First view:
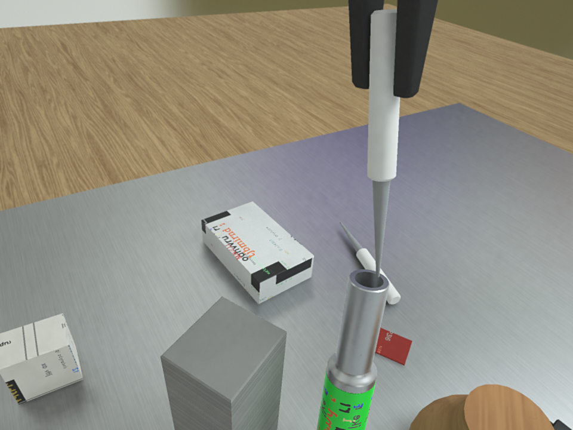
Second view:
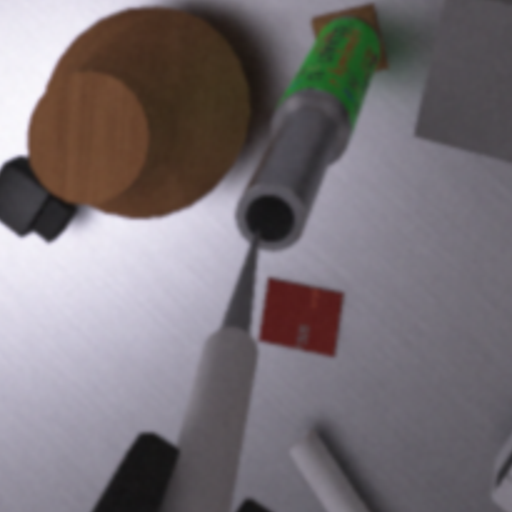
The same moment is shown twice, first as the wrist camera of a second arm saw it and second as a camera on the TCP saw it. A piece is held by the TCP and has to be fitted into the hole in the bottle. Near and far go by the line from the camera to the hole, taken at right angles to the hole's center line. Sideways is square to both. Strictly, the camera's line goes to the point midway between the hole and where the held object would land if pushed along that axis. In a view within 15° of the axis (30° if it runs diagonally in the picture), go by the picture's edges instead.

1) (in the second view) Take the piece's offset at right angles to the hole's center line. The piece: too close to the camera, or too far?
Too far
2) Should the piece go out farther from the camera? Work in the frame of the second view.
No
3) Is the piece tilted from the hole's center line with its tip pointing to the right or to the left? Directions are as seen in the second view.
left
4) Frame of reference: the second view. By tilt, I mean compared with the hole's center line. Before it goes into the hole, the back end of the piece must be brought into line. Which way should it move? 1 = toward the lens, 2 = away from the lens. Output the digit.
2
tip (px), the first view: [377, 276]
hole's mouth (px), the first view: [369, 279]
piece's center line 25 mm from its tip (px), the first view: [379, 215]
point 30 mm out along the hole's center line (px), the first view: [383, 206]
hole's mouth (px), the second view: [269, 218]
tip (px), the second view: [257, 232]
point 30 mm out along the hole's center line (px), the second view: [230, 303]
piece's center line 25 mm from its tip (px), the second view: [241, 301]
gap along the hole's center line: 0.2 mm
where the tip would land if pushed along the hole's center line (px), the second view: [257, 232]
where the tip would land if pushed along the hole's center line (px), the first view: [377, 277]
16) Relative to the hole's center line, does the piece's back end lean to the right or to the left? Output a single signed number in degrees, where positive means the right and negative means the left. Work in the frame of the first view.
-7.8
